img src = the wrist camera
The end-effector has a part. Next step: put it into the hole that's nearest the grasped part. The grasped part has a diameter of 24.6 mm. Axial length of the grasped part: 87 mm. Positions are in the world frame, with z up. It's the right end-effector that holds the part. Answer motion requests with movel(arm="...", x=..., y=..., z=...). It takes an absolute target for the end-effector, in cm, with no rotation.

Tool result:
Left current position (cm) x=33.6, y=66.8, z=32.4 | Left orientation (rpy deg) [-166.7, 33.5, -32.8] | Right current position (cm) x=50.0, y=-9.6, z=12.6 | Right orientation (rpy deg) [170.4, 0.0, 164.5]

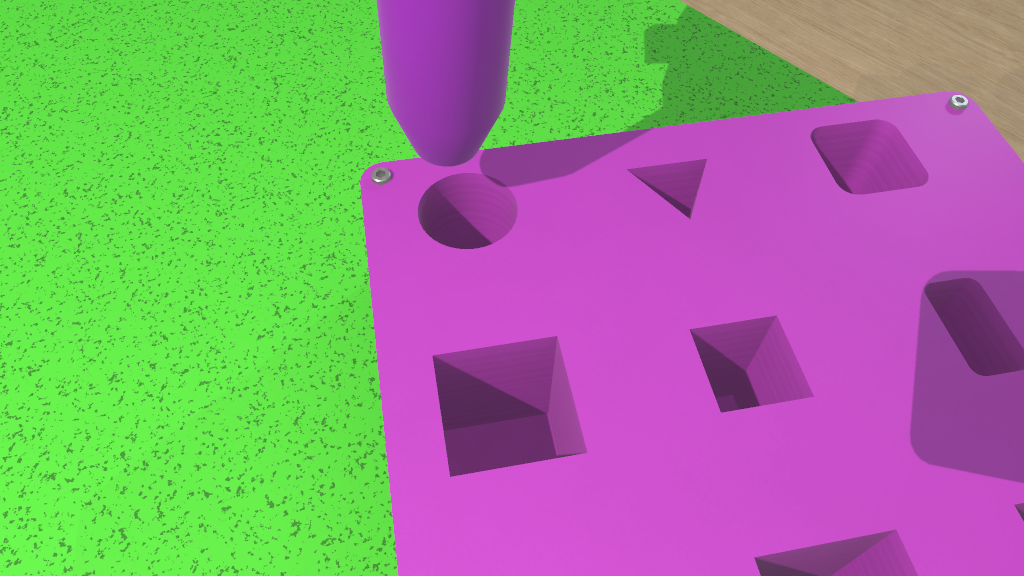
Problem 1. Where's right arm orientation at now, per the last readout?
[170.4, 0.0, 164.5]
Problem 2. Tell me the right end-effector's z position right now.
12.6
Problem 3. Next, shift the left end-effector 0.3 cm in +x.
movel(arm="left", x=33.9, y=66.8, z=32.4)
